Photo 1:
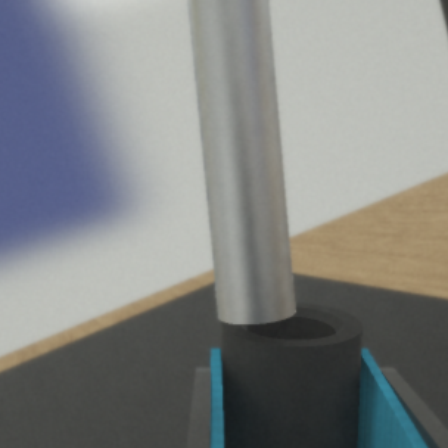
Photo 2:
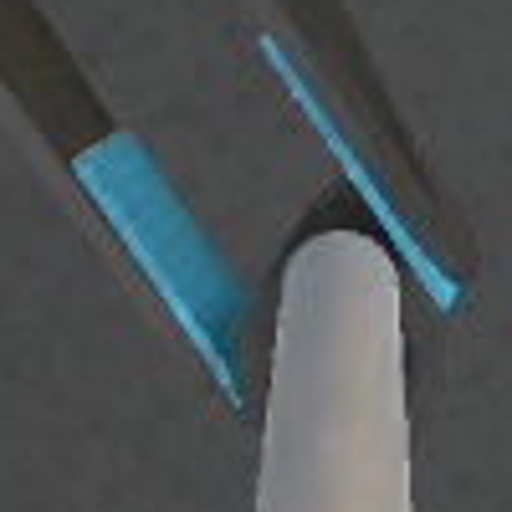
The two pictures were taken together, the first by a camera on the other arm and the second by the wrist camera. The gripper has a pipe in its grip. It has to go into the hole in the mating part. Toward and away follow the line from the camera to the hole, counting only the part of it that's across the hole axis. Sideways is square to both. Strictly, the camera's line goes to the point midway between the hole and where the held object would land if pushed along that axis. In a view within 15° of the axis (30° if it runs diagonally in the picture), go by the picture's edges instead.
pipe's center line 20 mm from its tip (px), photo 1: (243, 169)
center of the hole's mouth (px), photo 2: (337, 366)

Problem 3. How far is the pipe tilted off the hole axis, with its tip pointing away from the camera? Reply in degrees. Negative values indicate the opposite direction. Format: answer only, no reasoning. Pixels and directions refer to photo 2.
2.9

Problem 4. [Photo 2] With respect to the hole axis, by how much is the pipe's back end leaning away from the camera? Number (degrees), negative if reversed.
-2.9
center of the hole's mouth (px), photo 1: (290, 321)
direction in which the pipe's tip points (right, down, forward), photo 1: [0.10, 0.99, 0.11]
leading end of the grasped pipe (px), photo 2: (340, 287)
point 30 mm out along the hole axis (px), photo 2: (293, 463)
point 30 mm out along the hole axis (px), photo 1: (295, 119)

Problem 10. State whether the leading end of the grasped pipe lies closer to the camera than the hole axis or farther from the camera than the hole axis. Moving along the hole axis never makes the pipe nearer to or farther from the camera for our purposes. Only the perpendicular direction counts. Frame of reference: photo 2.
closer

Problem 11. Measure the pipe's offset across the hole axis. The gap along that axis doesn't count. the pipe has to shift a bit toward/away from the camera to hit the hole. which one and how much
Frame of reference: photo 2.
away, 8.3 mm

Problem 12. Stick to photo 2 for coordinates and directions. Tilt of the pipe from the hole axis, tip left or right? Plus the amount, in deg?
6.0 degrees left

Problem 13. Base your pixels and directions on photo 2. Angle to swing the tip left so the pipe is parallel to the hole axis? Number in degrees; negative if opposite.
-6.0
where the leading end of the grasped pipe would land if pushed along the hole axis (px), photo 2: (344, 278)
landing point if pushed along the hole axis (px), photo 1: (256, 337)
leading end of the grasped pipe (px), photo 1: (256, 313)
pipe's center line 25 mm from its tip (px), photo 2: (338, 358)

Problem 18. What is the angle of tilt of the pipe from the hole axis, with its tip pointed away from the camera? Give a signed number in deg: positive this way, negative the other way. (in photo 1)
-3.1

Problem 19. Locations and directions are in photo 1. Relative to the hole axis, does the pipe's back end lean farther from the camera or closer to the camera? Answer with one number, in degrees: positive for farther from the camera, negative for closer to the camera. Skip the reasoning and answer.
3.1

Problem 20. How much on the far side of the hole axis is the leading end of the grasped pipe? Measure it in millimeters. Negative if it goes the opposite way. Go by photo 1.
-7.3

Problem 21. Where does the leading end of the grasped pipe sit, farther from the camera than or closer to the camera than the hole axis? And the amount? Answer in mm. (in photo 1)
7.3 mm closer
